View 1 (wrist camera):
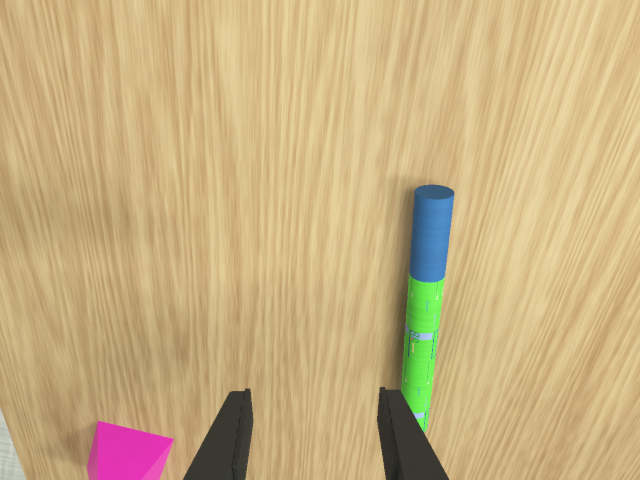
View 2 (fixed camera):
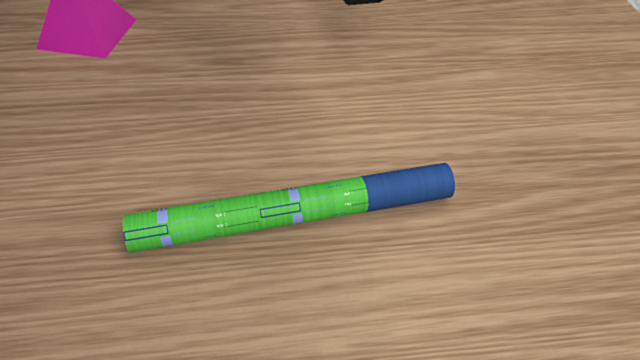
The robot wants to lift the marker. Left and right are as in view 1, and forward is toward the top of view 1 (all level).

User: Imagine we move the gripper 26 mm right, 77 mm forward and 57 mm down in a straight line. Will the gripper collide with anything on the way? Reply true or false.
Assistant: false
